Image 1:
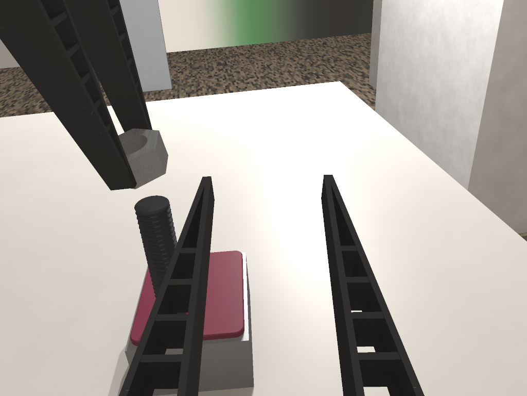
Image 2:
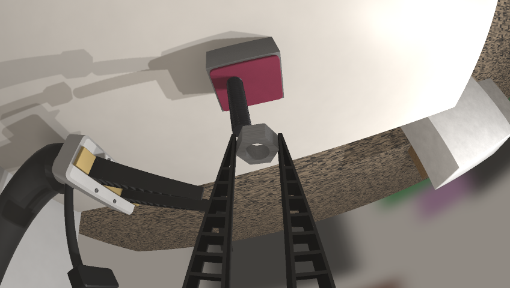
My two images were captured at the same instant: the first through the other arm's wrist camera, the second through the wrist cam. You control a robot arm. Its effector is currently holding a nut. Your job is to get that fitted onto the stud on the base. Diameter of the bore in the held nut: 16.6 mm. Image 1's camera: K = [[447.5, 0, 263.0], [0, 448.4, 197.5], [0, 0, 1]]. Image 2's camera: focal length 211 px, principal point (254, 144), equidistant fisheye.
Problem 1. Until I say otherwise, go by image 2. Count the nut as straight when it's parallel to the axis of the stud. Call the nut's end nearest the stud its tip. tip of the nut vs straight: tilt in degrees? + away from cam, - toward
+7°

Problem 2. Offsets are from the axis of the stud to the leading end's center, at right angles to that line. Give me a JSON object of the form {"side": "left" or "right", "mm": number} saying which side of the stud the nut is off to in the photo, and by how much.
{"side": "right", "mm": 10}

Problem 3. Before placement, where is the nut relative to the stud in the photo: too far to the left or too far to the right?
It's too far to the right.

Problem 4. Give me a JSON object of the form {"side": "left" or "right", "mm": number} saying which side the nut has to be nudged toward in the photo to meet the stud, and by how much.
{"side": "left", "mm": 10}

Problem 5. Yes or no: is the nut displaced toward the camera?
Yes

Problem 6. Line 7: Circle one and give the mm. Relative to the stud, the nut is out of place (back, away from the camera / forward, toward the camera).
Forward, toward the camera, 5 mm

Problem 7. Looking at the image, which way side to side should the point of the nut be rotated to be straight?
Left

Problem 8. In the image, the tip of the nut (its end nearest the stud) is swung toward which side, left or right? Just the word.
right

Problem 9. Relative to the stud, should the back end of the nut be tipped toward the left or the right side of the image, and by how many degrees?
Toward the right side, 8 degrees
